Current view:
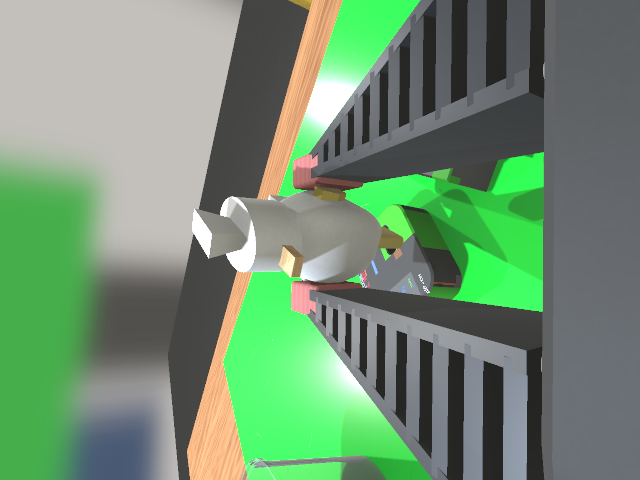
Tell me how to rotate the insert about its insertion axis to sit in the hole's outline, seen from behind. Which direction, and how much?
Clockwise, 30.7 degrees
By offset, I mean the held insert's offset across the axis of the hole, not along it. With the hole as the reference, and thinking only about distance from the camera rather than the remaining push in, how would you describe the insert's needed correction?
Further from the camera
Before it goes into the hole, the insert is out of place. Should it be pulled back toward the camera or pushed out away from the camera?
Pushed out
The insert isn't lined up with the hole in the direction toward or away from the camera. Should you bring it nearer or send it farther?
Farther
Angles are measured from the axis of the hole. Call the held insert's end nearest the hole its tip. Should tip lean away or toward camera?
toward
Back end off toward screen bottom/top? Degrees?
Toward screen bottom, 4.6°
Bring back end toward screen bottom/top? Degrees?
Toward screen top, 4.6°
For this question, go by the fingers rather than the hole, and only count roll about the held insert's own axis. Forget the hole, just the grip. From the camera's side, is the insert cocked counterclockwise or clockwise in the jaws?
clockwise
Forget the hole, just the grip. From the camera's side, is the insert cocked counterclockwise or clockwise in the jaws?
clockwise
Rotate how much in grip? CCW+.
+22.4°
